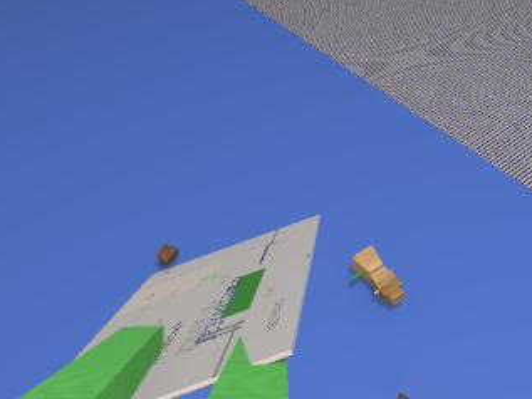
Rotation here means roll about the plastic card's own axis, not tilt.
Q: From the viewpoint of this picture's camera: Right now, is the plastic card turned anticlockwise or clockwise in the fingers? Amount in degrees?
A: anticlockwise, 18 deg

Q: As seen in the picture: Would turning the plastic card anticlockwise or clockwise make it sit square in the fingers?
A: clockwise
